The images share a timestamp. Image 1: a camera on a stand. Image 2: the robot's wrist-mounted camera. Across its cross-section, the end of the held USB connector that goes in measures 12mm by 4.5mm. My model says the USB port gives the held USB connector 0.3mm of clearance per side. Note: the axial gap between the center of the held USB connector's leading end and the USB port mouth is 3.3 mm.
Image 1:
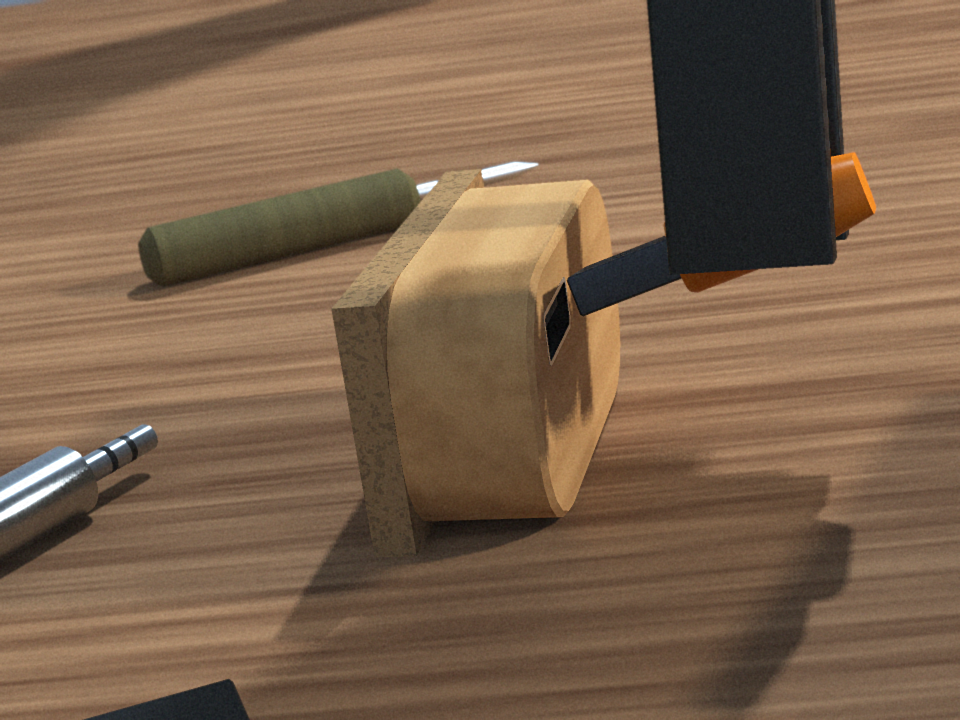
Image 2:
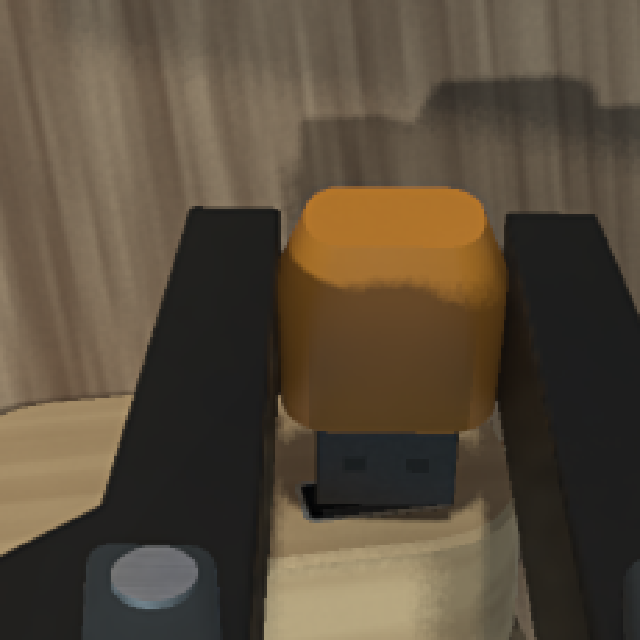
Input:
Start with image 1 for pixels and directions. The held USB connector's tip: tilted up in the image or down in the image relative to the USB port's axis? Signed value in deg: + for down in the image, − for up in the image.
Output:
17.2

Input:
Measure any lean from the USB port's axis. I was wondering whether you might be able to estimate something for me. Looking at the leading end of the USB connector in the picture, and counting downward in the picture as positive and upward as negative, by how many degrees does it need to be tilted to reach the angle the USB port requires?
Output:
-17.2°

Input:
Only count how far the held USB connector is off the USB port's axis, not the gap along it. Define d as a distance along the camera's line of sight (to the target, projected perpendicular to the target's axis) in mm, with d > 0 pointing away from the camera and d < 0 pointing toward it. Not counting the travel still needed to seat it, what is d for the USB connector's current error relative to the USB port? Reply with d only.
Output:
-1

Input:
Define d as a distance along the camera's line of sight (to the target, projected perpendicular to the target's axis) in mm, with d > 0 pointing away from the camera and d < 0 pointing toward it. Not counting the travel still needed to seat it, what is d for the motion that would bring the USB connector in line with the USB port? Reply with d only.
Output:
1

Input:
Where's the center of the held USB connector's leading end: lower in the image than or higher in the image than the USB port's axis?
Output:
higher

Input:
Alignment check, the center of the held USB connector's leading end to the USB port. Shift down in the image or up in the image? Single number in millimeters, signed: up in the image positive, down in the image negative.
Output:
-3

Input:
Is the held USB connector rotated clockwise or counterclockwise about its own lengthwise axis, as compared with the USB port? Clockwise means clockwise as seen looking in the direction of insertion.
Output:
clockwise

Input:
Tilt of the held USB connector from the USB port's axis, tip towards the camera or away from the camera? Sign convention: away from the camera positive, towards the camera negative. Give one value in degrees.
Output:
1.4
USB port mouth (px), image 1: [557, 320]
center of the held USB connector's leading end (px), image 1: [582, 291]
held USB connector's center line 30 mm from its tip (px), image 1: [841, 191]
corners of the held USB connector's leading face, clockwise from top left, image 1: [565, 278], [584, 266], [599, 303], [580, 317]
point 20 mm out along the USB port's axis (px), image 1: [737, 309]
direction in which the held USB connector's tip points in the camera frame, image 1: [-0.90, 0.35, 0.27]
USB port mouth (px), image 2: [373, 495]
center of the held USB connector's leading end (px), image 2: [384, 485]
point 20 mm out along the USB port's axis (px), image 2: [379, 301]
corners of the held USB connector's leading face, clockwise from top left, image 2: [316, 464], [451, 466], [453, 507], [315, 505]
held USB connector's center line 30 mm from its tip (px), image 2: [393, 240]
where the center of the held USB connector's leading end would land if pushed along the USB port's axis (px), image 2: [383, 516]
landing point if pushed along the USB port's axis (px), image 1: [553, 293]

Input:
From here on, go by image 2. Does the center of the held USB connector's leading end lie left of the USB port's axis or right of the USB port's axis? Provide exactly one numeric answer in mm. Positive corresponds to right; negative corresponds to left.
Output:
1

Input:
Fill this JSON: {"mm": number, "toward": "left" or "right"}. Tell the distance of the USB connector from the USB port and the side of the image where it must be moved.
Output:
{"mm": 1, "toward": "left"}
